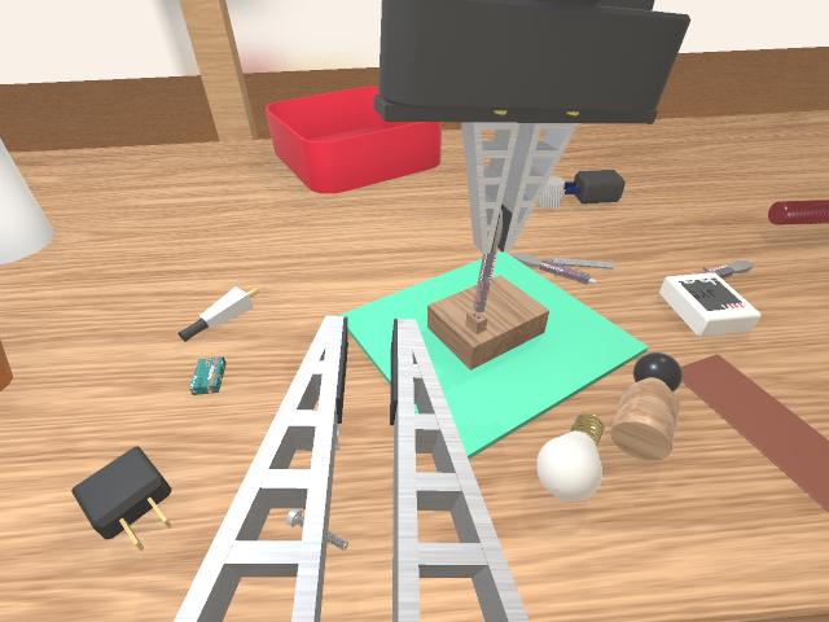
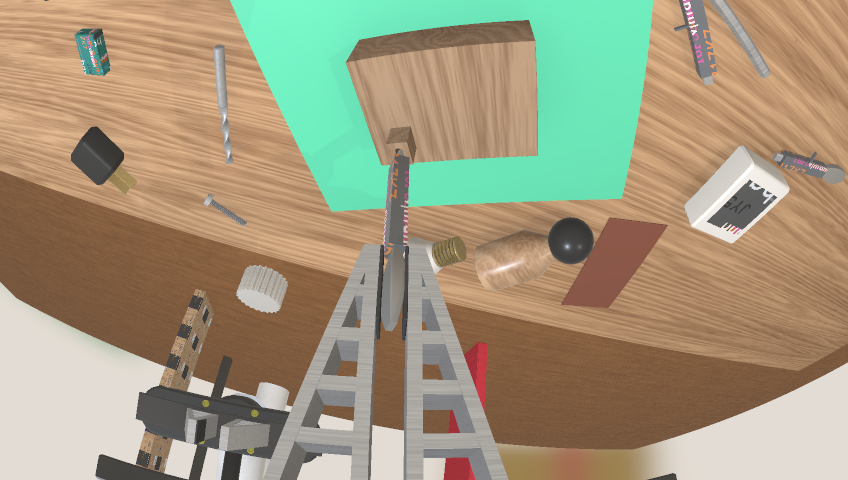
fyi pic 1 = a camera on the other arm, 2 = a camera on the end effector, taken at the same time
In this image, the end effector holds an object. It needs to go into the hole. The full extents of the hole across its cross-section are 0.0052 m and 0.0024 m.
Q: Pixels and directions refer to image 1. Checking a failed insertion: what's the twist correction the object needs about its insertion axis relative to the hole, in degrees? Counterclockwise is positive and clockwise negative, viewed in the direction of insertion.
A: 30°
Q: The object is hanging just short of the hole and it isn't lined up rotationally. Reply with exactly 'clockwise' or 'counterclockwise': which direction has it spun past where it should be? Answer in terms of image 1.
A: clockwise
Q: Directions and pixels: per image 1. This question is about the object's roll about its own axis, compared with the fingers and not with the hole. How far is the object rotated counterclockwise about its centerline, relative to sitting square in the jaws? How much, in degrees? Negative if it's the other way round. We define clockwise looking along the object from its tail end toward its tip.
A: -14
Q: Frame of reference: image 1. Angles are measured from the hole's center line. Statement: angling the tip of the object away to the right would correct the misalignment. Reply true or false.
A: true
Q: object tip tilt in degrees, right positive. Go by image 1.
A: -5
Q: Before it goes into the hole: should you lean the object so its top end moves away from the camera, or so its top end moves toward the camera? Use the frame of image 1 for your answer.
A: toward
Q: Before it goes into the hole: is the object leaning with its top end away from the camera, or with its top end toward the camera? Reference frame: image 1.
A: away
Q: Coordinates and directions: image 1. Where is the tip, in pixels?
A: (476, 315)
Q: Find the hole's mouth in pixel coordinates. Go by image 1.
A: (476, 315)
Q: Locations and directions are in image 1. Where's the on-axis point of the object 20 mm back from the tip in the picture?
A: (482, 286)
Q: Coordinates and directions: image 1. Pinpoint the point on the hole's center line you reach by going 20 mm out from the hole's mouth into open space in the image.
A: (479, 288)
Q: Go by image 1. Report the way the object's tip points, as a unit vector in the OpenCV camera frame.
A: [-0.08, 0.80, 0.60]
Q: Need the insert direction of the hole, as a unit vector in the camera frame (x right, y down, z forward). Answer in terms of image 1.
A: [0.03, 0.76, 0.65]
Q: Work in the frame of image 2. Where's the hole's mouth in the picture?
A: (399, 154)
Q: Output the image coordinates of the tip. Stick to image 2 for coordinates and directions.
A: (399, 154)
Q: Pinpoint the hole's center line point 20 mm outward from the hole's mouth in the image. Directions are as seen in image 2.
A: (390, 194)
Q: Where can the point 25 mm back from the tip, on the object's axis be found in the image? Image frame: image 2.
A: (396, 205)
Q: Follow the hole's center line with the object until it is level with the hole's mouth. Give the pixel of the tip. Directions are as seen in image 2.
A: (399, 153)
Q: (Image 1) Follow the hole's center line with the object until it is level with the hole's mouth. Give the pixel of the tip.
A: (476, 315)
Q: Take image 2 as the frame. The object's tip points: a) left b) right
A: a
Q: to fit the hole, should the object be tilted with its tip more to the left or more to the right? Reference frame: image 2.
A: right
